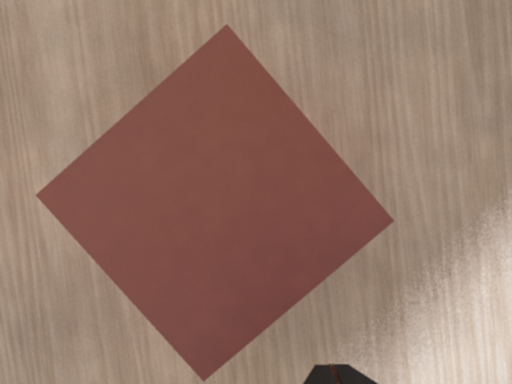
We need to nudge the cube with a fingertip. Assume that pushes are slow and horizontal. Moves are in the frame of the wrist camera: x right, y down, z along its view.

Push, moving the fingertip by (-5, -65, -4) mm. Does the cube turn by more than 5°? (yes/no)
yes
